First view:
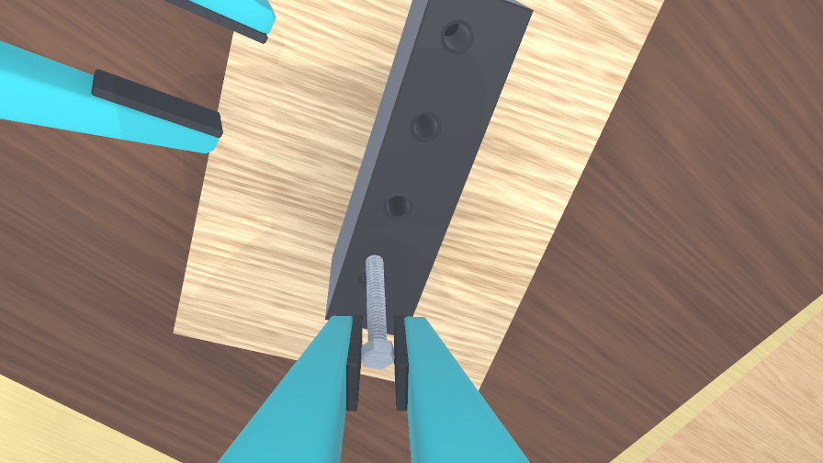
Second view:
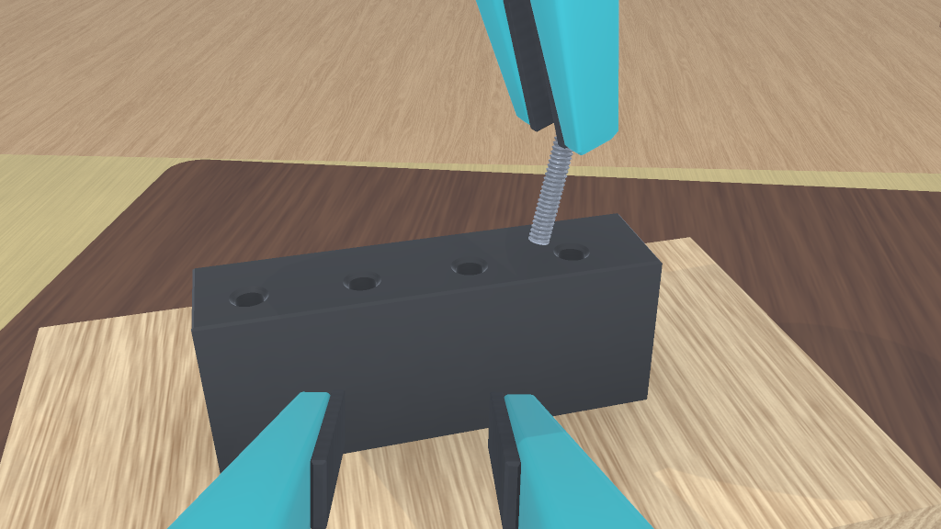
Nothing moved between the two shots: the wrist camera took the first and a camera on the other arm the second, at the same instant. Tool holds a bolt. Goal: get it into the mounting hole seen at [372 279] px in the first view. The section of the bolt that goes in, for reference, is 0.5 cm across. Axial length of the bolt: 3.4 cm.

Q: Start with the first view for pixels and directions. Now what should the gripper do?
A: Swing the bolt's tail end 16° to the near side, pivoting on its tip. Move the bolt 0.6 mm left and 9.2 mm to the far side. Then guide it straight in.
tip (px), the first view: (374, 260)
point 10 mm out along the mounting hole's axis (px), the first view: (372, 297)
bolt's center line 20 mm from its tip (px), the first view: (376, 315)
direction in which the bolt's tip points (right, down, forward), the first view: [-0.08, -0.68, 0.73]
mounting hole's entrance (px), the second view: (571, 251)
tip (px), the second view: (538, 241)
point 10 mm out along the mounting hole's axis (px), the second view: (573, 212)
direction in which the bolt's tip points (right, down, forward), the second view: [-0.22, 0.91, 0.34]
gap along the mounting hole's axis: 5.2 mm
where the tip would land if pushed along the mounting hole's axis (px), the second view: (537, 261)
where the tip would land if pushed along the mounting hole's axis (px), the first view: (374, 251)
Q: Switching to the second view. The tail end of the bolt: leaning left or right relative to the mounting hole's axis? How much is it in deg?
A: 12° right
